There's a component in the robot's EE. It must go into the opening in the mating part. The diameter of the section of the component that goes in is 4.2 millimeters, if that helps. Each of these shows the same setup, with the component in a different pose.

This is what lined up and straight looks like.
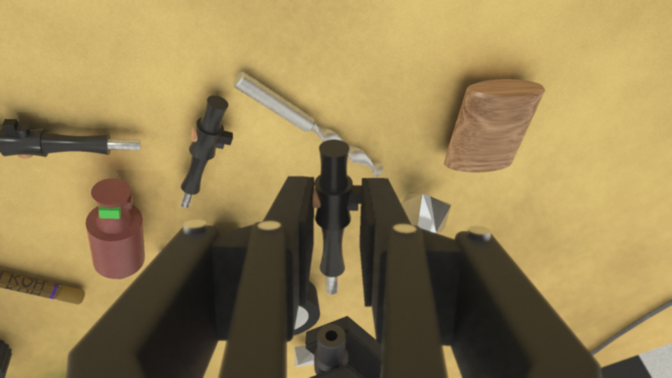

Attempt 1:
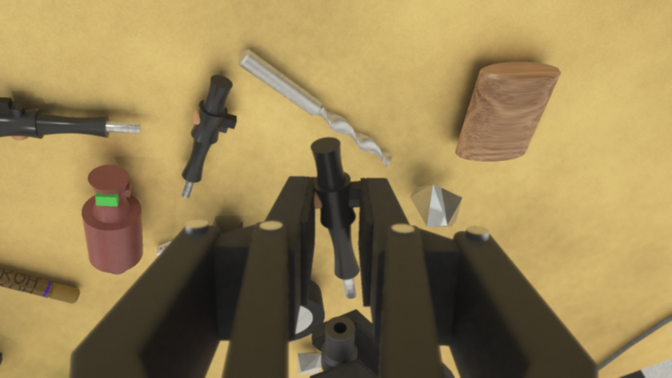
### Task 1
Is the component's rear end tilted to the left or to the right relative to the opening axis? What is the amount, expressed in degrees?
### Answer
9 deg left
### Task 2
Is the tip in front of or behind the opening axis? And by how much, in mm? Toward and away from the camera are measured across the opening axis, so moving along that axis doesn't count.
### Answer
1.7 mm behind
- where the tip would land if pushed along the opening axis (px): [349, 324]
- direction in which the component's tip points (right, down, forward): [0.13, 0.80, 0.59]

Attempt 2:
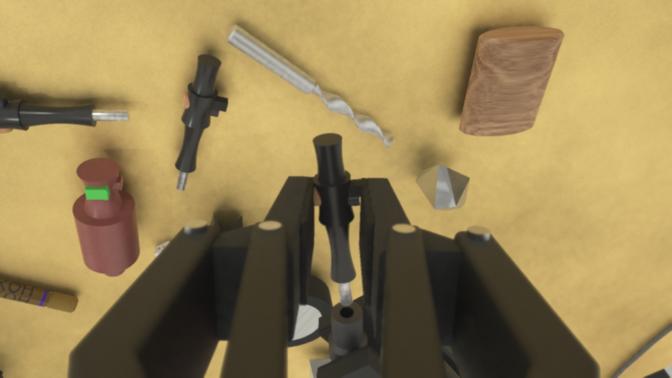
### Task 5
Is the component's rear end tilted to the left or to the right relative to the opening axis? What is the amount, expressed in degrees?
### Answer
3 deg left
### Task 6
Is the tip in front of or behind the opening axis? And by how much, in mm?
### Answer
1.8 mm behind
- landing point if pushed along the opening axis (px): [346, 308]
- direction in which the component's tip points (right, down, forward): [0.10, 0.86, 0.51]

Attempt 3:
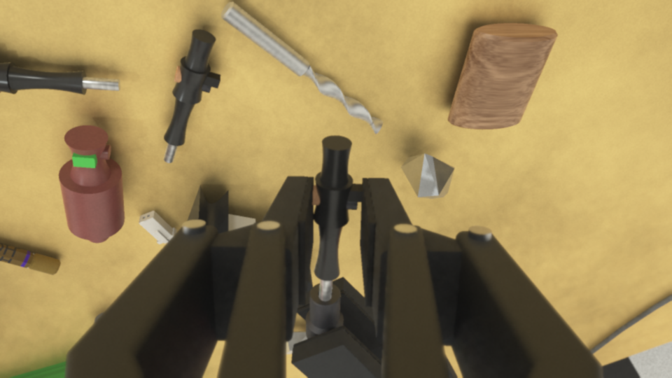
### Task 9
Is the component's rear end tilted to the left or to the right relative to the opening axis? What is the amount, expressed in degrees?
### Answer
2 deg right
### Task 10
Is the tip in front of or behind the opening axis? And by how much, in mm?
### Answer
2.9 mm in front
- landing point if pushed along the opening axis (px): [325, 300]
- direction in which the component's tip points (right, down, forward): [-0.07, 0.82, 0.57]

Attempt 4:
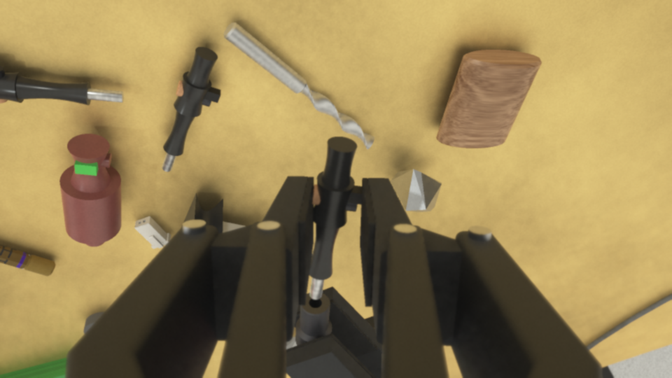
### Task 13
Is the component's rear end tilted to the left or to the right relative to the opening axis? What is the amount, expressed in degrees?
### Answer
5 deg right
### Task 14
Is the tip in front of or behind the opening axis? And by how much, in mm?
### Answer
5.7 mm in front
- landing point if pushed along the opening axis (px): [314, 315]
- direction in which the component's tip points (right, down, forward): [-0.14, 0.80, 0.58]

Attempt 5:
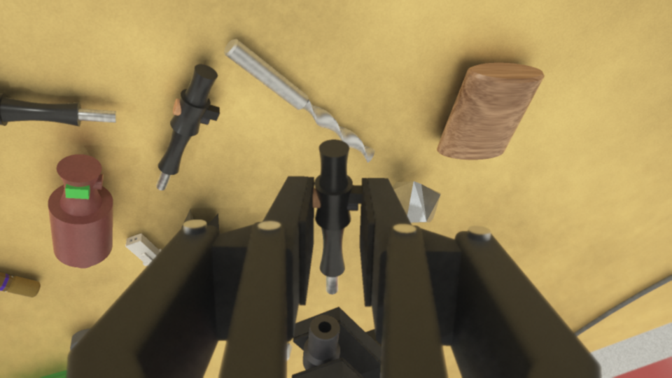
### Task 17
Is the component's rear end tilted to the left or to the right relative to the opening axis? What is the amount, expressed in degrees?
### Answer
4 deg left
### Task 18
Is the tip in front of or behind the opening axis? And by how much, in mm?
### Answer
5.3 mm behind
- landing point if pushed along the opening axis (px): [328, 315]
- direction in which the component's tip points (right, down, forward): [-0.01, 0.76, 0.65]

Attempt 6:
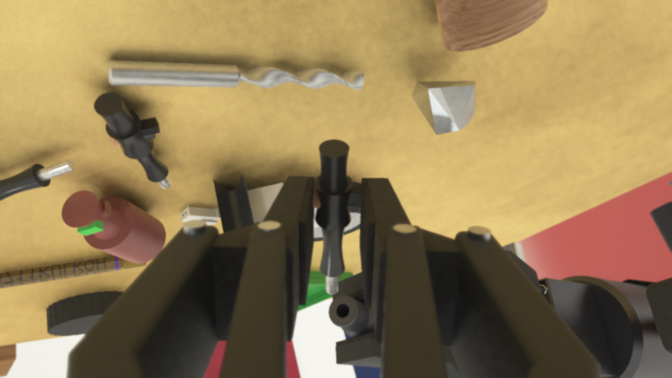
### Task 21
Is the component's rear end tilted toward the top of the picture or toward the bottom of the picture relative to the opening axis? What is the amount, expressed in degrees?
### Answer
33 deg up
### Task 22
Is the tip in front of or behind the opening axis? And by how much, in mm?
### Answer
6.5 mm behind
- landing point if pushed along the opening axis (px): [333, 290]
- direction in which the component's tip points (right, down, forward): [-0.01, 0.76, 0.65]

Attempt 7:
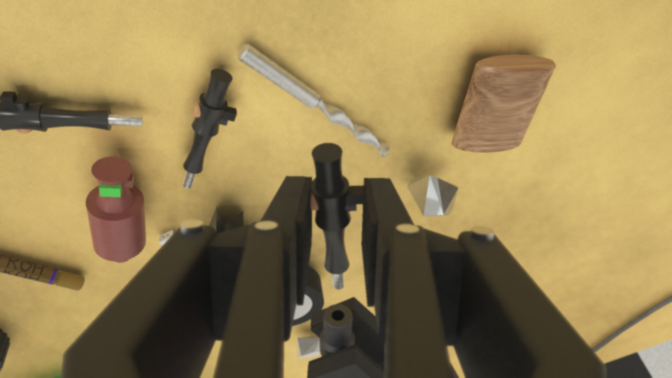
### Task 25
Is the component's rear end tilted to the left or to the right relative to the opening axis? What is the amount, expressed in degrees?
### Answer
4 deg left
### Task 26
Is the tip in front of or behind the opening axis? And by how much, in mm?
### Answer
0.1 mm behind
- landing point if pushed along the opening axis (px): [337, 315]
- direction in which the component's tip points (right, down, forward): [0.06, 0.72, 0.69]
